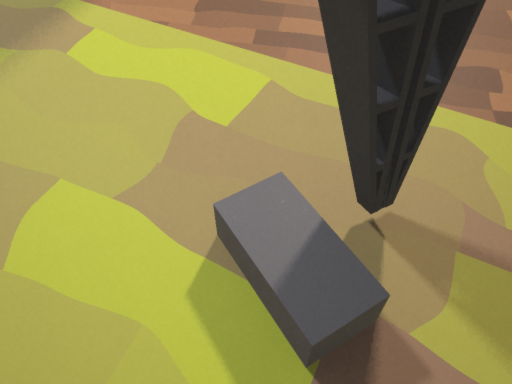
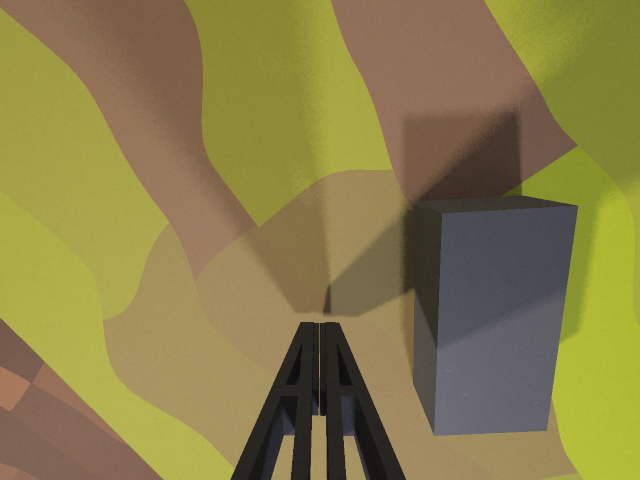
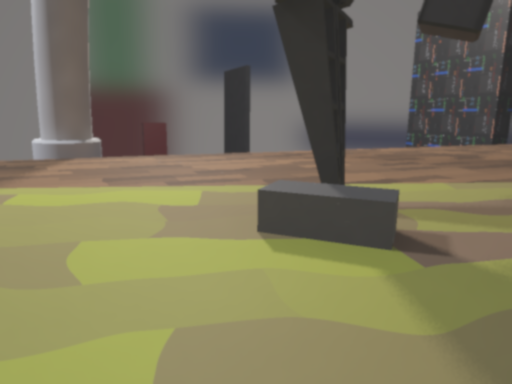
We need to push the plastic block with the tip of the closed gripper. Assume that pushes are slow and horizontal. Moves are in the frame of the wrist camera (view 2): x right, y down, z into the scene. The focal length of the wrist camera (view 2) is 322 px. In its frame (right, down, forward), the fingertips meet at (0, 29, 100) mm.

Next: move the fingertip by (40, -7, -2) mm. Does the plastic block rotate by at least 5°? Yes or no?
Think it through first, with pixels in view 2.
The push goes from (319, 334) to (451, 312).
In view 2, it goes mostly right.
The center of mass is at (479, 312). Projected to the push's height, it's at (474, 307).
The push's line passes through the center of mass.
Pushing right, through the center of mass, slides it with almost no turn.
Answer: No
